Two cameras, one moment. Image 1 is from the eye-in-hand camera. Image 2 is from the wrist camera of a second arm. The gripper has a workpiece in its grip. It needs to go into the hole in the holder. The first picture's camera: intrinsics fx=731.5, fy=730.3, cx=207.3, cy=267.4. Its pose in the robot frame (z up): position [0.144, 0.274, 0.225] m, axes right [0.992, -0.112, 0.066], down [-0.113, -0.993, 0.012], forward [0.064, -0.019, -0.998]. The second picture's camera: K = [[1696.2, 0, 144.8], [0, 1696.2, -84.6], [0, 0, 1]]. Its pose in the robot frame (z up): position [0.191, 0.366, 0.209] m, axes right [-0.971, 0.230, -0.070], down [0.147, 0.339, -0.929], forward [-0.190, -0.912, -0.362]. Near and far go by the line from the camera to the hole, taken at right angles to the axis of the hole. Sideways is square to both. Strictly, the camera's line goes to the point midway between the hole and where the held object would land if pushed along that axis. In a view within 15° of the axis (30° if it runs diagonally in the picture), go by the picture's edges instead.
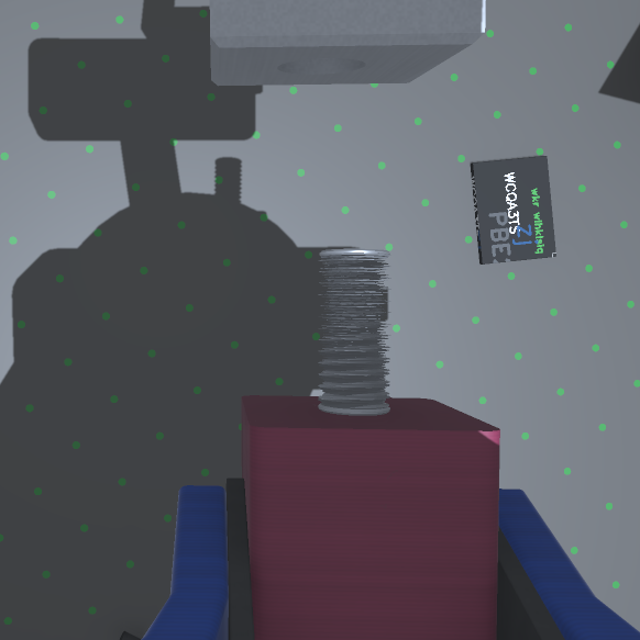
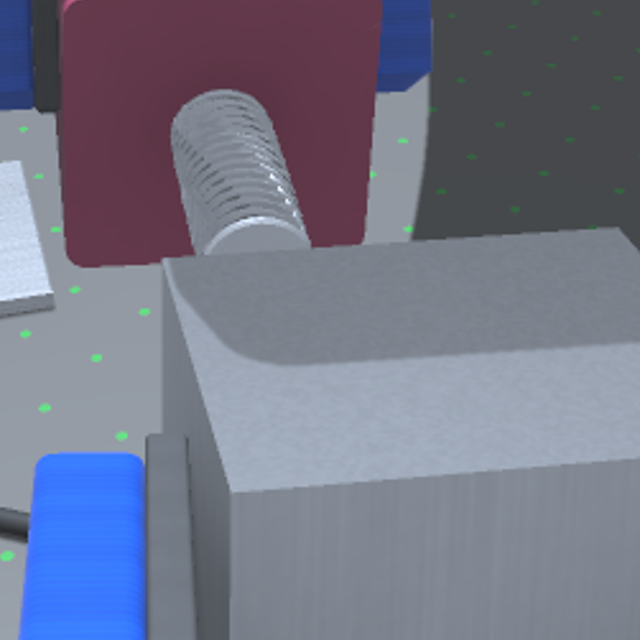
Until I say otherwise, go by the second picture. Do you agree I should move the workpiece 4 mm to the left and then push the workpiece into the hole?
Not yet. That move goes the wrong way. Swing the workpiece's back end 4 deg to the left and 7 deg further from the camera, pivoting on its leading end. Move the workpiece 4 mm to the right. Then slide it straight in.
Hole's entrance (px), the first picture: [321, 66]
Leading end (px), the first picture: [354, 251]
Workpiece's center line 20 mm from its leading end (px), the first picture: [353, 433]
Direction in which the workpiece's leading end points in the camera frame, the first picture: [0.02, -1.00, 0.05]
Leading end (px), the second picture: [257, 268]
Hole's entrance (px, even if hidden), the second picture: [395, 416]
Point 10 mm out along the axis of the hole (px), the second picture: [351, 325]
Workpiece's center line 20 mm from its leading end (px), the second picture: [215, 115]
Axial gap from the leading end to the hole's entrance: 20 mm
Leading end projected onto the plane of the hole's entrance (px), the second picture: [327, 439]
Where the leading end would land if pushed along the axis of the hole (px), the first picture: [355, 68]

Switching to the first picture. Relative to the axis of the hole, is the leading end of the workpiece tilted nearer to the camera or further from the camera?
Further

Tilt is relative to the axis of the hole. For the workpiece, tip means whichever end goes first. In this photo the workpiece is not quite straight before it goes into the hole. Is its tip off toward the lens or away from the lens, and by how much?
Away from the lens, 8°
